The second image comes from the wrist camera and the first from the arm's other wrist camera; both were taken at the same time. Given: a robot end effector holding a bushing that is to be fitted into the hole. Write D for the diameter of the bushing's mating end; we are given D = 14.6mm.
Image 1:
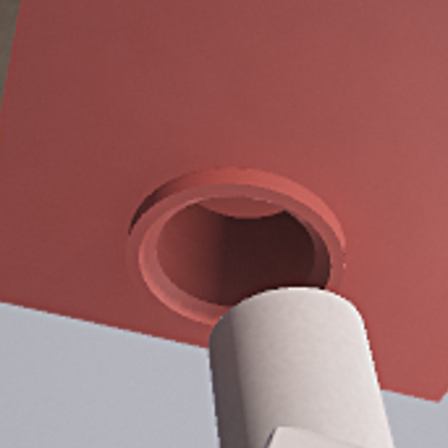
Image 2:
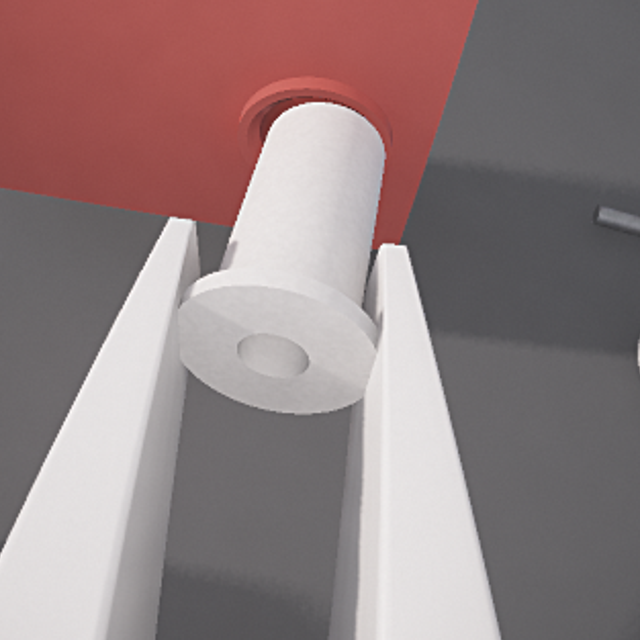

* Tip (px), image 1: (286, 341)
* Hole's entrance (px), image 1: (234, 266)
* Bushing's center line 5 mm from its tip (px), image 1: (294, 384)
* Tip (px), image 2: (325, 152)
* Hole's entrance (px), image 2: (313, 146)
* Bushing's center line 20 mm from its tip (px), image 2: (294, 272)
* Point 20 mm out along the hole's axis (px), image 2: (293, 271)
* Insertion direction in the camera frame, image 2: [0.12, -0.77, 0.63]
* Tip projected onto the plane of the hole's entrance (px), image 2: (330, 116)
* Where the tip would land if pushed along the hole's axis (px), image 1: (288, 291)
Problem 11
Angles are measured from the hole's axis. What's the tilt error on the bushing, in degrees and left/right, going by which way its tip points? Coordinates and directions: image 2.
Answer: 4° right
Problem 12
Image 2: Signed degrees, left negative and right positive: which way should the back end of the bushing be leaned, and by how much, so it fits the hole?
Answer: +4°
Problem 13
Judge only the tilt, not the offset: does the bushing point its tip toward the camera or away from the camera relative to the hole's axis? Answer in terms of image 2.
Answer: Away
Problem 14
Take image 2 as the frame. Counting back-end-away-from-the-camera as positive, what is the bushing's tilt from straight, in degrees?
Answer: -9 degrees
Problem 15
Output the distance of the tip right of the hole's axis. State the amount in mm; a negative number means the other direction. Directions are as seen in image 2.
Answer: 1.6
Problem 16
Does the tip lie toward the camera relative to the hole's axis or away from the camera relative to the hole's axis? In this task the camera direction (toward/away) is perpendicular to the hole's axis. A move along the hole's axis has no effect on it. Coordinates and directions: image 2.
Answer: Toward
